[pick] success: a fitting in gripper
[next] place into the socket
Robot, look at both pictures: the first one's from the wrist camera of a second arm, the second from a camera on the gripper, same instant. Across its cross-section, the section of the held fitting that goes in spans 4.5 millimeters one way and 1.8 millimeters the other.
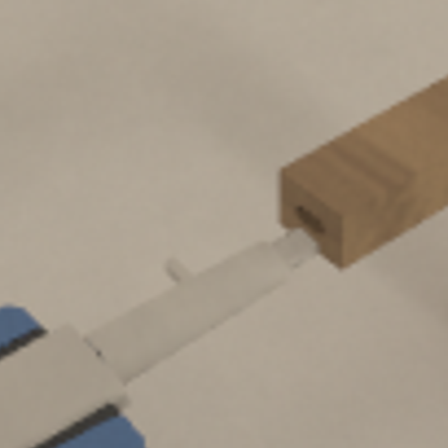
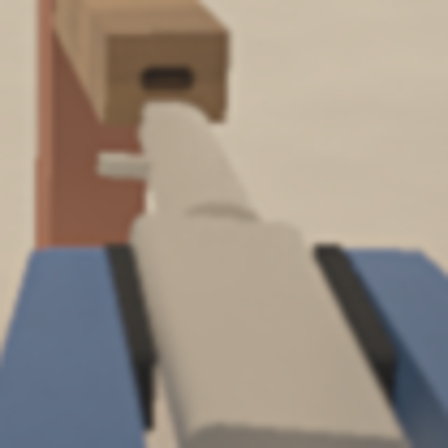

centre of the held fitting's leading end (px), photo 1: (309, 240)
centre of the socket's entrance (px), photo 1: (309, 220)
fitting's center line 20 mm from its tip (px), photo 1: (172, 319)
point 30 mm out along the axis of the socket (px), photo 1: (106, 338)
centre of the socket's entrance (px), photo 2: (167, 79)
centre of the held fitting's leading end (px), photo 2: (167, 112)
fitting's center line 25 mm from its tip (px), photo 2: (205, 216)
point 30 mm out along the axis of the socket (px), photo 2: (239, 179)
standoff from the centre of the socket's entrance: 0 mm
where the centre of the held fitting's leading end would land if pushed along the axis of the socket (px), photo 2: (166, 111)
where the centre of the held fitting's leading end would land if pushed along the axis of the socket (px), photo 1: (310, 239)
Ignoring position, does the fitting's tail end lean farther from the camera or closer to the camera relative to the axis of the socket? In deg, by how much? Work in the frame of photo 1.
5° farther
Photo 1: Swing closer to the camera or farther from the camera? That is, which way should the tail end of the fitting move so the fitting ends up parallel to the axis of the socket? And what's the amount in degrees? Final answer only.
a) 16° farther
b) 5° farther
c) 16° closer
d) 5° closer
d
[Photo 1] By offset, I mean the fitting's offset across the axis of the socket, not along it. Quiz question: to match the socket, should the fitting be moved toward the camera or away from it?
Toward it
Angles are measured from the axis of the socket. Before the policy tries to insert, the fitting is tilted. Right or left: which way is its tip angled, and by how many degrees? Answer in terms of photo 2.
Right, 3 degrees
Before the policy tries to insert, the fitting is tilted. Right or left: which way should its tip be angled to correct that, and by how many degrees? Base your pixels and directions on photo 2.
Left, 3 degrees
